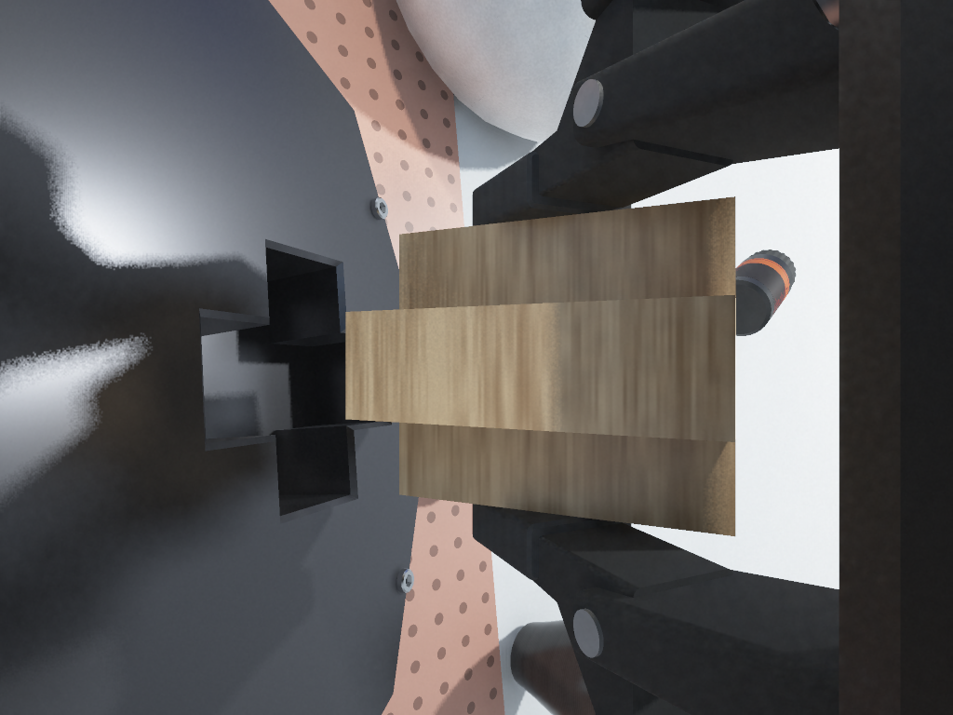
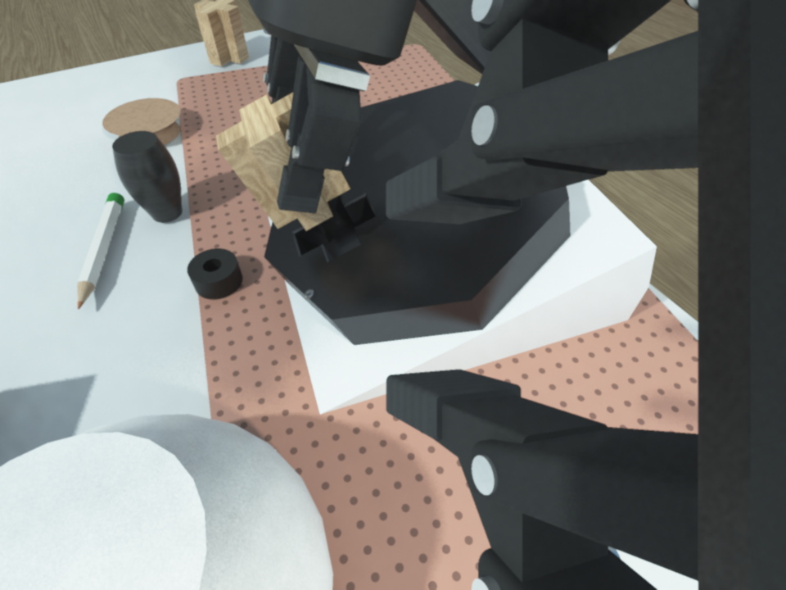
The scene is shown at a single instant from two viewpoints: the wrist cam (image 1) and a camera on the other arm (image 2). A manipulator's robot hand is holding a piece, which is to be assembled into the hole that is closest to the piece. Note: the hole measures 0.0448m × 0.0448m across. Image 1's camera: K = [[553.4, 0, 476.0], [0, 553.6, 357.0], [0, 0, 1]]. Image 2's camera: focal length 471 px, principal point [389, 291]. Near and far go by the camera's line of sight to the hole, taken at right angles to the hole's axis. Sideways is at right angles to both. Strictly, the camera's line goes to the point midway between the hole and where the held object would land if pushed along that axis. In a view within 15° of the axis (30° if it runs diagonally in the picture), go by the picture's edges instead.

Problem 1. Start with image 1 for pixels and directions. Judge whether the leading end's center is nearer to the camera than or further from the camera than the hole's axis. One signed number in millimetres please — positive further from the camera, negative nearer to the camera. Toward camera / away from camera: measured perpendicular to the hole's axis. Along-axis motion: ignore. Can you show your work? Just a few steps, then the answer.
Image 1: leading end at [422, 363], hole at [315, 378]
Image 2: leading end at [310, 201], hole at [333, 224]
Let g be the gap along the axis, d the offset away from image 1's camera, and s the offset downward in image 1
s ≈ -0.4 mm
In image 1 it looks 17.7 mm out along the axis: 0.75 g + 0.66 d = 17.7
In image 2 it looks -3.1 mm across the axis (right is positive): -1.0 d + 0.06 s = -3.1
Solving: g = 20.9 mm, d = 3.1 mm
Final answer: 3.1
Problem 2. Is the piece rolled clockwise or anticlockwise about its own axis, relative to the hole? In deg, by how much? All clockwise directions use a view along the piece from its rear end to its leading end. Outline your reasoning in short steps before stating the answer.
Across its leading end, its midline runs from [422, 485] to [422, 242]
Matched to the hole, that would run from [420, 485] to [424, 243]
So it's rolled about 2° anticlockwise
Final answer: Anticlockwise, 2 degrees
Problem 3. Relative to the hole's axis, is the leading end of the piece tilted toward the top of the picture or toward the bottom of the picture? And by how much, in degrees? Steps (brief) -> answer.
Leading end at [422, 363]
30 mm back along its center line: [599, 364]
If it were straight, that would be at [599, 343]
The difference has a component of 21.1 px toward the bottom of the picture
At about 6.82 px/mm, that's 21.1 / 6.82 = 3.1 mm
Its rear end leans asin(3.1 / 30) = 6° that way, so its leading end points toward the top of the picture
Final answer: Up, 6 degrees
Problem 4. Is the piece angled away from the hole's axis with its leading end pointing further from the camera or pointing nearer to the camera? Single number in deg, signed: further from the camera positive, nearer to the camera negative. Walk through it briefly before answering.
If it were straight, the piece would be seen about 60° from end-on
It's seen about 59° from end-on
Its rear end leans 60 - 59 = 1° nearer to the camera, so its leading end points further from the camera
Final answer: 1
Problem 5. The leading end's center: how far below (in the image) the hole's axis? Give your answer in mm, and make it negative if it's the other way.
-0.4
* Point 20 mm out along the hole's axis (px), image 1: [409, 368]
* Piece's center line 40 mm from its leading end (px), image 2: [268, 134]
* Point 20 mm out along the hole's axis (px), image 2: [316, 198]
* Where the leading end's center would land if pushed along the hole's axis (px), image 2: [328, 227]
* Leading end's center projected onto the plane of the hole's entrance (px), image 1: [326, 375]
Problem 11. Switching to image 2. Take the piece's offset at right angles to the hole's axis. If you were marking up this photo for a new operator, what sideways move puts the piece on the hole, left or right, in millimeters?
Right, 3.1 mm
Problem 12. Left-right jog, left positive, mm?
-3.1 mm
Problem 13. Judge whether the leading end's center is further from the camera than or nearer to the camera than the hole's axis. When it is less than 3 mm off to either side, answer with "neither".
neither
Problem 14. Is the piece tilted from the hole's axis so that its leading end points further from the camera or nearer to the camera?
Nearer
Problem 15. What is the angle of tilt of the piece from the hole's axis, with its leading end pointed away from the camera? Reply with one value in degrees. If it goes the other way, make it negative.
-6
